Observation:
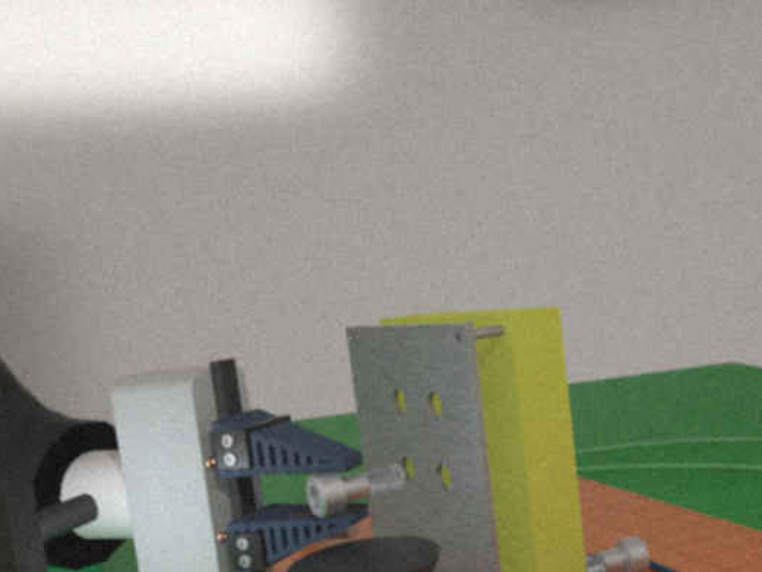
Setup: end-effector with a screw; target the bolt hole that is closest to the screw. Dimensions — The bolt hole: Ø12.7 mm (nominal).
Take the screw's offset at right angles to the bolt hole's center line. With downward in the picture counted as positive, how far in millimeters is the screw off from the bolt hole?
-5 mm
